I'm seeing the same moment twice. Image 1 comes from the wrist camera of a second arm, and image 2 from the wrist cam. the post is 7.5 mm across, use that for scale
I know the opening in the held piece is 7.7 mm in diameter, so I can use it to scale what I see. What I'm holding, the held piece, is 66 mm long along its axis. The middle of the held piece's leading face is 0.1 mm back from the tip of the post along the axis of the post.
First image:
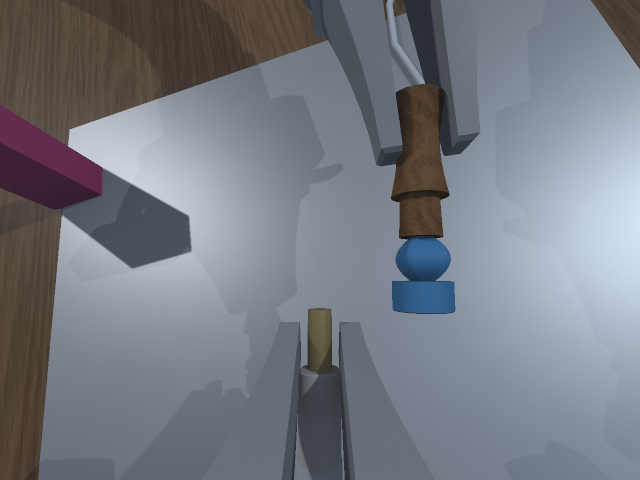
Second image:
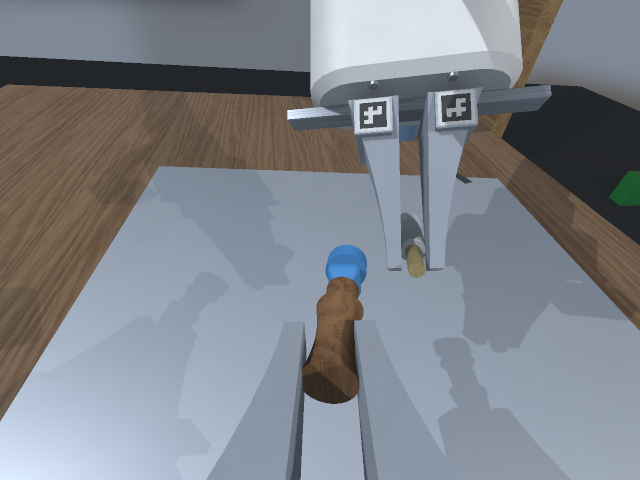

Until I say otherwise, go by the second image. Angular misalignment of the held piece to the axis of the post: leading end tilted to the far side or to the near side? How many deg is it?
0.0°

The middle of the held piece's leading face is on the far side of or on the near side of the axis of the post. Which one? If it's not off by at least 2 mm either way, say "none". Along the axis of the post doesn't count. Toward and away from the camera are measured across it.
Near side
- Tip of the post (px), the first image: (319, 309)
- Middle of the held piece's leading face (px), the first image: (423, 310)
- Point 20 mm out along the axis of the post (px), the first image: (319, 245)
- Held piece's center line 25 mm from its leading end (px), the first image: (420, 227)
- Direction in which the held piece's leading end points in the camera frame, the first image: [0.00, 0.99, -0.10]
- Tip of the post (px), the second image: (416, 270)
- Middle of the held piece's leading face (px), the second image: (347, 261)
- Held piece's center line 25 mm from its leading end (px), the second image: (342, 294)
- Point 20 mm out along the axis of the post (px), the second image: (422, 298)
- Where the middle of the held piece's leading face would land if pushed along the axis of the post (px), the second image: (347, 261)
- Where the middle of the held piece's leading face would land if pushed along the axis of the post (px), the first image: (423, 311)

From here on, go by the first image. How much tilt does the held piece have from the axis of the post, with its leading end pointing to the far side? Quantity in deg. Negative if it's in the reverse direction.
0.0
